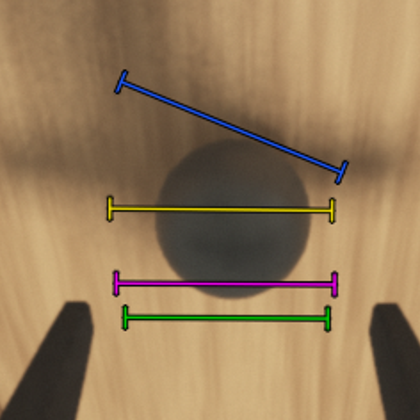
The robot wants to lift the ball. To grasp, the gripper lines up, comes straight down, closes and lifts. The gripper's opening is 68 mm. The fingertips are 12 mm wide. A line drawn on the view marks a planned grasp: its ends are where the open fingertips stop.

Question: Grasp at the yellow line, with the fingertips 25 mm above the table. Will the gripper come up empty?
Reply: No
